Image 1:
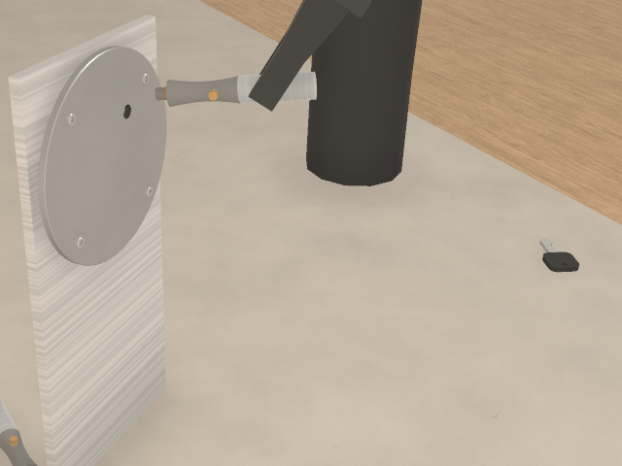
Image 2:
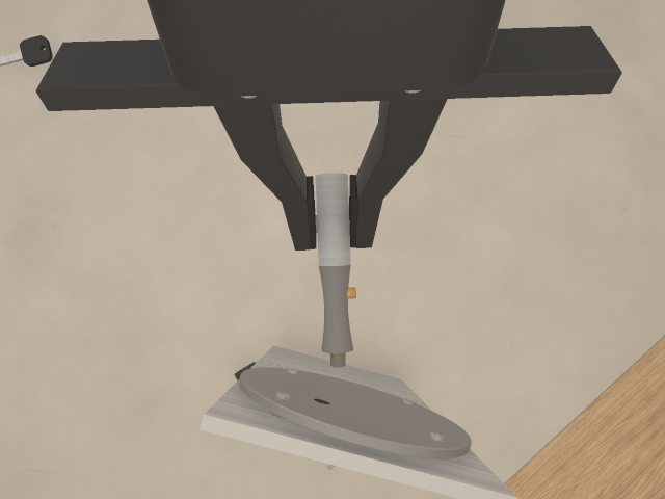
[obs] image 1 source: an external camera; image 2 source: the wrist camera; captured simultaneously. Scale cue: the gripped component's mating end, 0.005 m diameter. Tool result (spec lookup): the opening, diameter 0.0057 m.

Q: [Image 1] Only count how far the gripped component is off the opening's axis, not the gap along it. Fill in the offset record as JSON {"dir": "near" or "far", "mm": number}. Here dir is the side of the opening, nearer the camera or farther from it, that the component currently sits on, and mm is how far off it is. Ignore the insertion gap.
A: {"dir": "near", "mm": 6}
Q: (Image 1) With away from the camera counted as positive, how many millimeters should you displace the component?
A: 6 mm
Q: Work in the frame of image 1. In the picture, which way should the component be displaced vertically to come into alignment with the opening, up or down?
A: Down
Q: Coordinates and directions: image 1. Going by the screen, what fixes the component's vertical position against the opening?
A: Bring it lower
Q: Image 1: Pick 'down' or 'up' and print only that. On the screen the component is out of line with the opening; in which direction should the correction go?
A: down
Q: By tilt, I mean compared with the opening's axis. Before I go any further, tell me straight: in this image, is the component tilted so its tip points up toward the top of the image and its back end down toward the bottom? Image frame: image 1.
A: No
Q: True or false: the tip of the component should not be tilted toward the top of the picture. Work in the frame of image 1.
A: False
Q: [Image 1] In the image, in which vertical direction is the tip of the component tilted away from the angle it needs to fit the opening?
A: Down
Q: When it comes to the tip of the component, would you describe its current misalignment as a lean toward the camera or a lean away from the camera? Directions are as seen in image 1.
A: Toward
